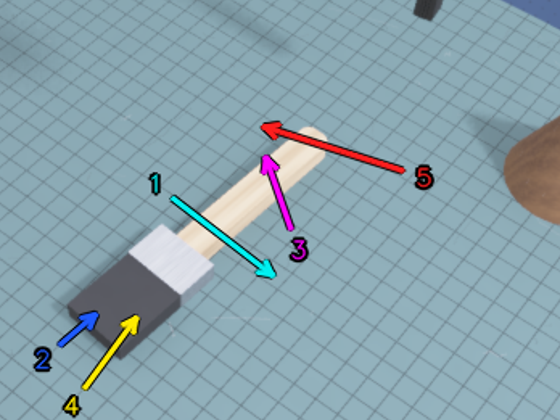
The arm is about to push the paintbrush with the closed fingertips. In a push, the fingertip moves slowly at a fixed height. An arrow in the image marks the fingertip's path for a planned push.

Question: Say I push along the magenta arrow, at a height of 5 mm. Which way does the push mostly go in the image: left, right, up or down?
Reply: up

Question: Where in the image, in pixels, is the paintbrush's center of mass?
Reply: (193, 246)

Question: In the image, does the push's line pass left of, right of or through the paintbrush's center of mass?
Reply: Right of it

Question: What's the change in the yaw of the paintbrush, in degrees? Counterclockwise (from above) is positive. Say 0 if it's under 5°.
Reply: 14
